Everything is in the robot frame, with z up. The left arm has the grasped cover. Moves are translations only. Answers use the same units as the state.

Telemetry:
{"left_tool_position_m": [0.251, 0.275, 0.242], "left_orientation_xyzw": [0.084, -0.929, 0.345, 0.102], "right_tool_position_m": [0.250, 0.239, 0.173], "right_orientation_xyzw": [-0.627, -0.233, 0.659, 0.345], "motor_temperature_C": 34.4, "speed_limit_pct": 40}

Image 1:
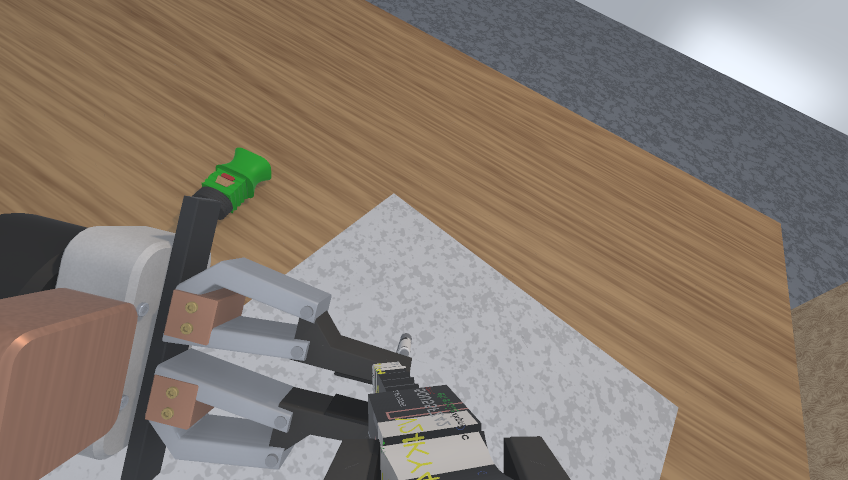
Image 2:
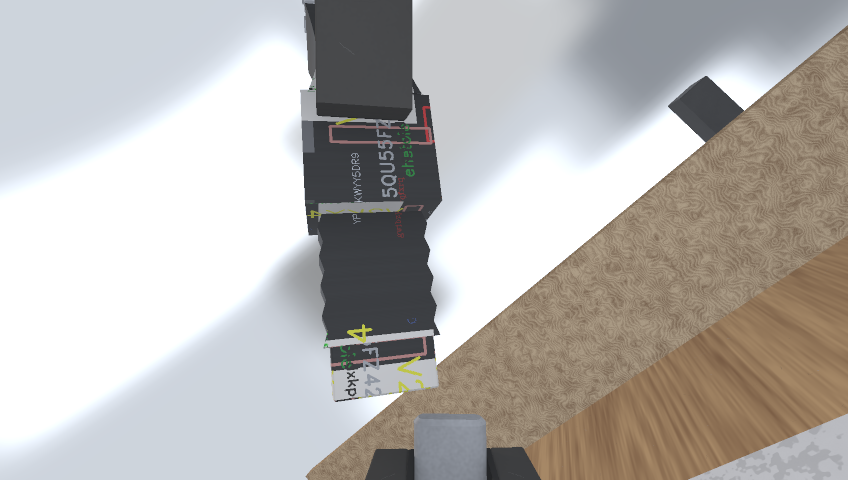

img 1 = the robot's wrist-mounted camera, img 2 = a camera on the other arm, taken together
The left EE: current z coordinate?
0.242
